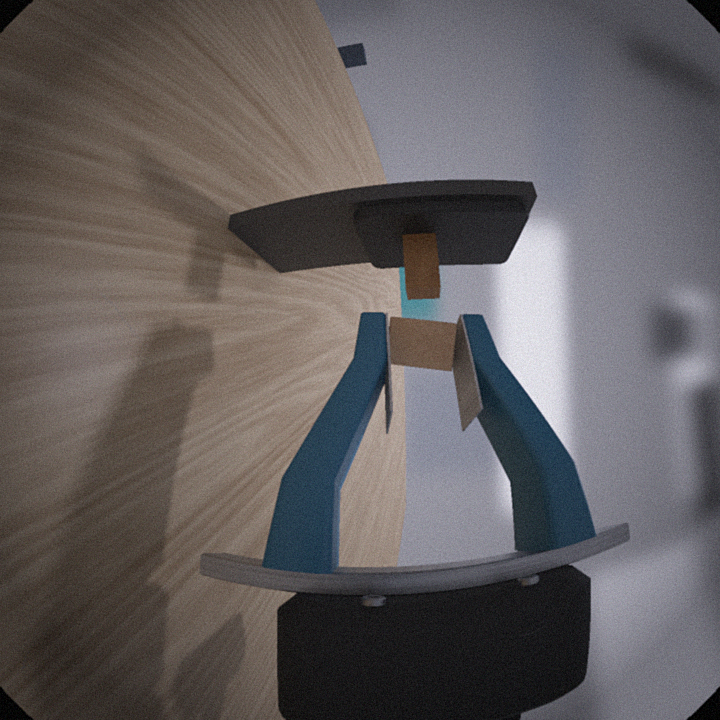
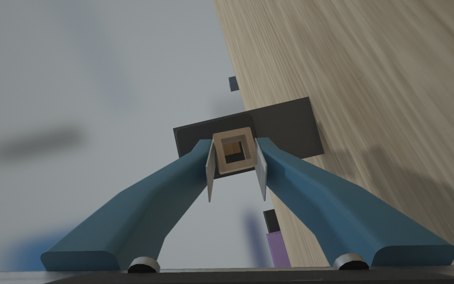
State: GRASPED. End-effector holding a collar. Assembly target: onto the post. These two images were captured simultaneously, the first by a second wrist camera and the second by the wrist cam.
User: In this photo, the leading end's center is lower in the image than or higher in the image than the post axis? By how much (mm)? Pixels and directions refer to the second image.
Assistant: lower, 6.3 mm
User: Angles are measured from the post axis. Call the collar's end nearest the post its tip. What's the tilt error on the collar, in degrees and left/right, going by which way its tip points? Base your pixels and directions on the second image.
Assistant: 6° left
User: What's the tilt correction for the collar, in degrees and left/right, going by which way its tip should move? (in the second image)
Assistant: 6° right
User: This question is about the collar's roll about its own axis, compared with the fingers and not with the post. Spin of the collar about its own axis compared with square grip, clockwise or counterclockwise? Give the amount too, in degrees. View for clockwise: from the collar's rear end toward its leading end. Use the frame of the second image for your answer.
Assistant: counterclockwise, 12°
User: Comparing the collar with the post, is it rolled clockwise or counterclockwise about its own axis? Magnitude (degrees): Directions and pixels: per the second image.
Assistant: 0°
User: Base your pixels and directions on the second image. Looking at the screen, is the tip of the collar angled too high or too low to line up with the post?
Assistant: Too low
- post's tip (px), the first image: [423, 293]
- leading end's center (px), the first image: [423, 323]
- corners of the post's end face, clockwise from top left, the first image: [405, 288], [440, 286], [439, 298], [407, 299]
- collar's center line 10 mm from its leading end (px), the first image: [420, 352]
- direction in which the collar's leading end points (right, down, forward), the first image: [0.11, -0.99, -0.03]
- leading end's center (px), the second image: [232, 153]
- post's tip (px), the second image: [229, 144]
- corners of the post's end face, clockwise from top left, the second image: [218, 138], [236, 133], [240, 151], [222, 156]
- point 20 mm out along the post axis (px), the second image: [229, 142]
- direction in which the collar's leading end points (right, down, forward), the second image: [-0.08, 0.25, 0.97]
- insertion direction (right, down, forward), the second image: [0.02, 0.08, 1.00]
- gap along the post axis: 13.2 mm
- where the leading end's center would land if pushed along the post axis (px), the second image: [232, 154]
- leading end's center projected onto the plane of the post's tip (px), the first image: [421, 287]
